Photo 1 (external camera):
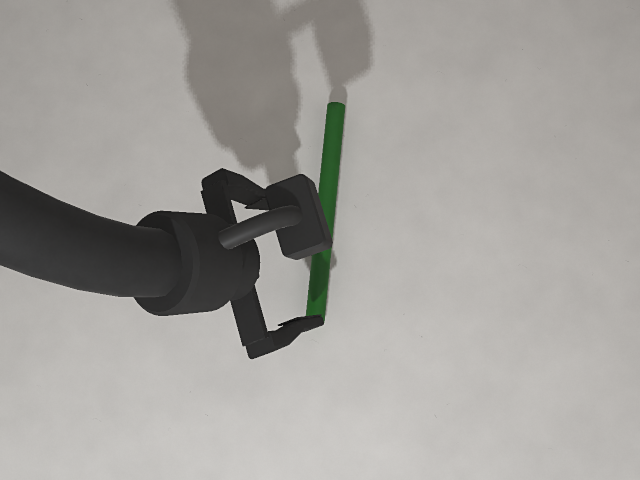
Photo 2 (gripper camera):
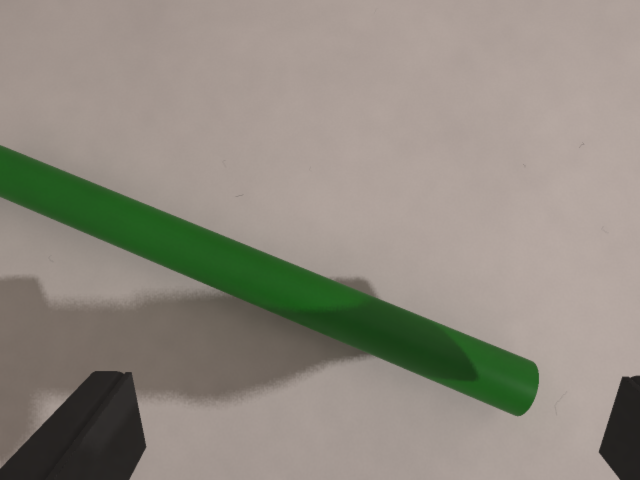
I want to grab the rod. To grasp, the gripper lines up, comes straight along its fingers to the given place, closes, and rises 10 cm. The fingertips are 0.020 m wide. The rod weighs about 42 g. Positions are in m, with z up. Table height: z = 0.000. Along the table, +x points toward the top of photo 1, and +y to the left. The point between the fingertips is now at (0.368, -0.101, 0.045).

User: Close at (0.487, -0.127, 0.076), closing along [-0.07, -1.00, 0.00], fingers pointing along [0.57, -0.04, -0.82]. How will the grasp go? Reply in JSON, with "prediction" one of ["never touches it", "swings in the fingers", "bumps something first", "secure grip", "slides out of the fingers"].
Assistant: {"prediction": "never touches it"}
